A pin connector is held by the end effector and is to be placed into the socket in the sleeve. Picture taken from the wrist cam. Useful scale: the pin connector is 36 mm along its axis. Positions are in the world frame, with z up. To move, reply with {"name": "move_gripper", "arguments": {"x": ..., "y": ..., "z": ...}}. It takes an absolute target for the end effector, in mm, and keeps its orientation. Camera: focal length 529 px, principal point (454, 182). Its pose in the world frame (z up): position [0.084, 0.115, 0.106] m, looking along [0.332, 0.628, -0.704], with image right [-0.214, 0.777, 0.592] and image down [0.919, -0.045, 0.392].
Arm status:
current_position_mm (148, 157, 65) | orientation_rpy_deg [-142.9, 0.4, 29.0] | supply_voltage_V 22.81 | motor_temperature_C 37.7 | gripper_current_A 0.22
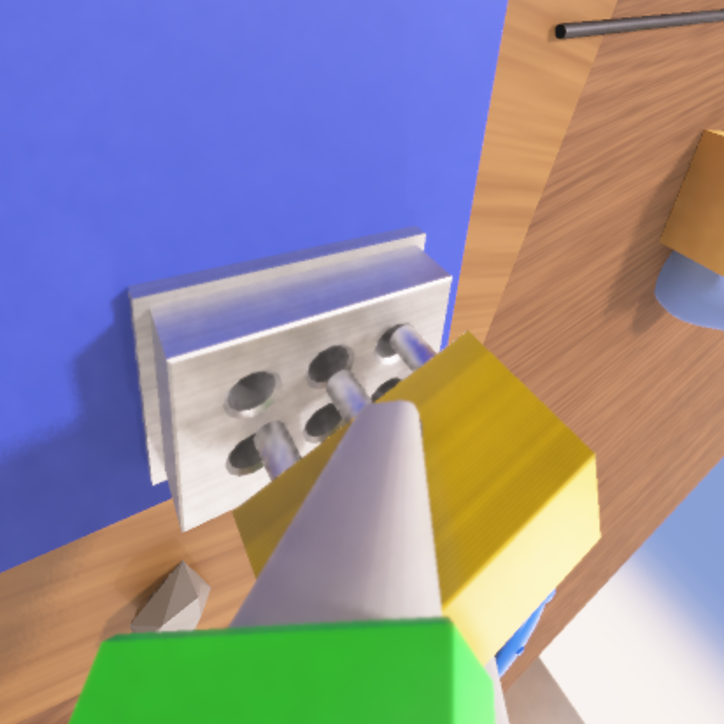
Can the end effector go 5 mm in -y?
{"name": "move_gripper", "arguments": {"x": 148, "y": 152, "z": 65}}
